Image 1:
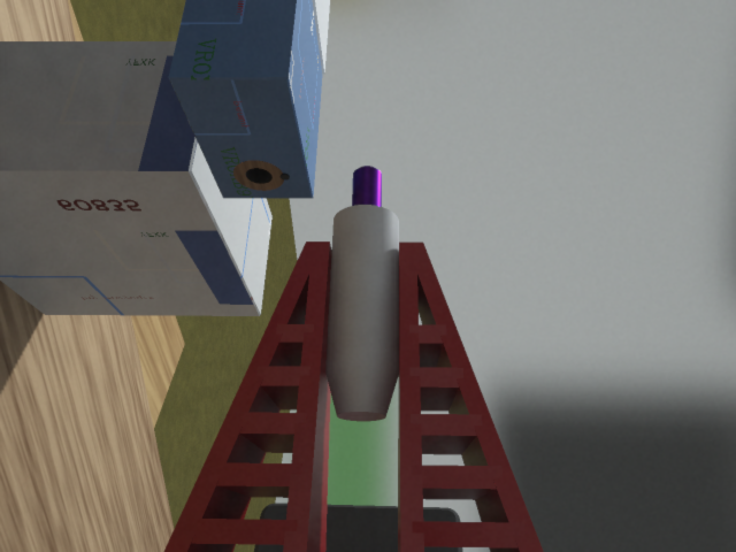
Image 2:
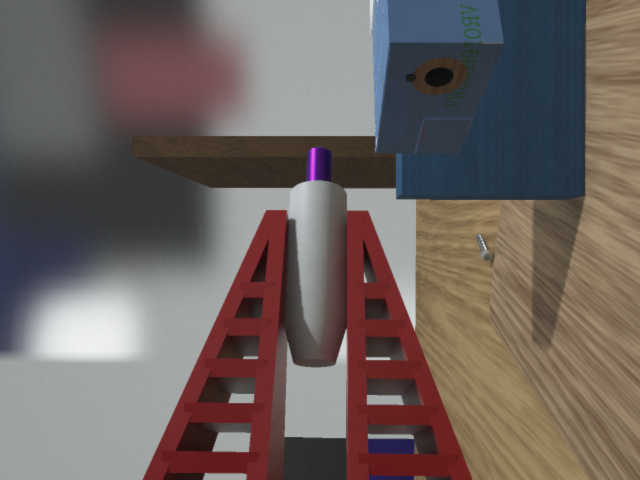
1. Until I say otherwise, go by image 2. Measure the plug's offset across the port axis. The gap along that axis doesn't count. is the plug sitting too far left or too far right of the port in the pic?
too far left
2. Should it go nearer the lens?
Yes
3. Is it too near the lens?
No
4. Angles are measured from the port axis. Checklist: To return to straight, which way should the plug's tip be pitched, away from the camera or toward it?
The tip should be pitched 2° toward the camera.
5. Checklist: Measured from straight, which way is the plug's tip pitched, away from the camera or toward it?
The tip is pitched 2° away from the camera.
